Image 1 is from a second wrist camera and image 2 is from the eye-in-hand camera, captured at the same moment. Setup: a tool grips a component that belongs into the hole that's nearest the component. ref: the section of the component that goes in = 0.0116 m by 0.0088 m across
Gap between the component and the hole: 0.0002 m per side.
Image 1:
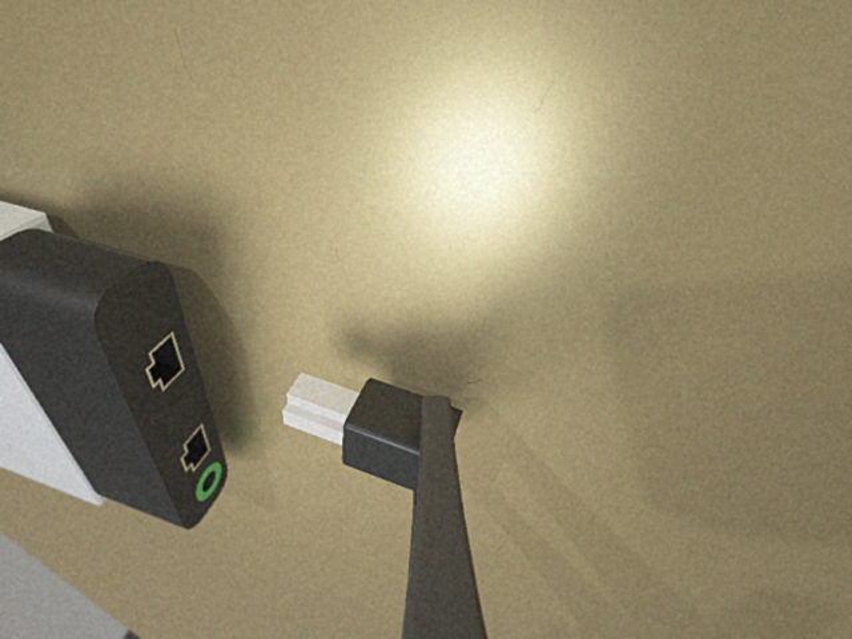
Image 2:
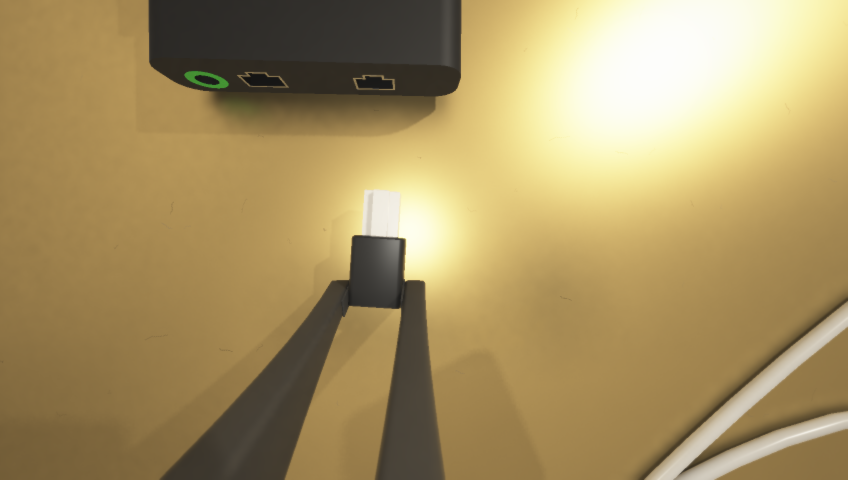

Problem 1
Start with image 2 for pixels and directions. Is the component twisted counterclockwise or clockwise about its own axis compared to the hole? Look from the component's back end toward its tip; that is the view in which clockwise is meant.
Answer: counterclockwise
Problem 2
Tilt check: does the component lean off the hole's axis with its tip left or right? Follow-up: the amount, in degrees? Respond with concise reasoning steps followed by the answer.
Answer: Tip at x=383, y=191
30 mm back along its center line: x=378, y=280
If it were straight, that would be at x=383, y=281
The difference has a component of 5.6 px left
At about 2.99 px/mm, that's 5.6 / 2.99 = 1.9 mm
Its back end leans asin(1.9 / 30) = 4° that way, so its tip points right
=> right, 4°
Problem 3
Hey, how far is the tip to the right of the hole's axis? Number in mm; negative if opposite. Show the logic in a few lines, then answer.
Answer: Tip at x=383, y=191, hole at x=374, y=84
Gap along the axis ≈ 36.2 mm
Pushed straight in, it lands at x=383, y=82
Its miss has a component of 8.7 px right
Scale that way ≈ 3.02 px/mm
Offset = 8.7 / 3.02 = 2.9 mm
=> 2.9
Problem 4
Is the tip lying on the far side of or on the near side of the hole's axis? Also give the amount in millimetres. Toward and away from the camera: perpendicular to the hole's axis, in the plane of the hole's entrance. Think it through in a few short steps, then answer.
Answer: Image 2: tip at x=383, y=191, hole at x=374, y=84
Image 1: tip at x=294, y=398, hole at x=167, y=361
Let g be the gap along the axis, d the offset away from image 2's camera, and s the offset to the right in image 2
s ≈ 2.9 mm
In image 2 it looks 32.6 mm out along the axis: 0.92 g + 0.4 d - 0.01 s = 32.6
In image 1 it looks -0.8 mm across the axis (down is positive): -0.76 d - 0.65 s = -0.8
Solving: g = 36.1 mm, d = -1.4 mm
=> near side, 1.4 mm
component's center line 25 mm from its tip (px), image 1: x=396, y=435
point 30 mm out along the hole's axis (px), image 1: x=274, y=395
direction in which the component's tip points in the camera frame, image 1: [-0.94, -0.30, 0.15]
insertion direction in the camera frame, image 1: [-0.95, -0.25, 0.19]
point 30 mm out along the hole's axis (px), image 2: x=374, y=173
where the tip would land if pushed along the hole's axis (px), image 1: x=161, y=355
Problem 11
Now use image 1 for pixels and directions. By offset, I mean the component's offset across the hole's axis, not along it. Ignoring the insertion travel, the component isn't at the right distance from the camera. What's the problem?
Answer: It's too close to the camera.
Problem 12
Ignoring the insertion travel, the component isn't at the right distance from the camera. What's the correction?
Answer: Move it farther from the camera.
